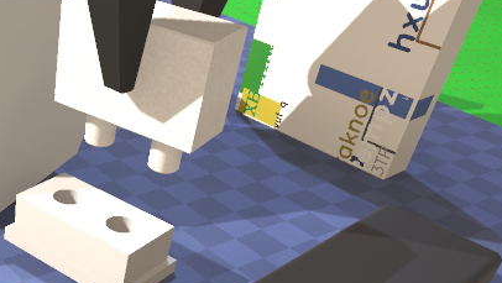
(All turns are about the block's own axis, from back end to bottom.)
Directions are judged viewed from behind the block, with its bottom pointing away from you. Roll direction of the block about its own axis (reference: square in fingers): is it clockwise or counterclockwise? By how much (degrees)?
9.5 deg counterclockwise
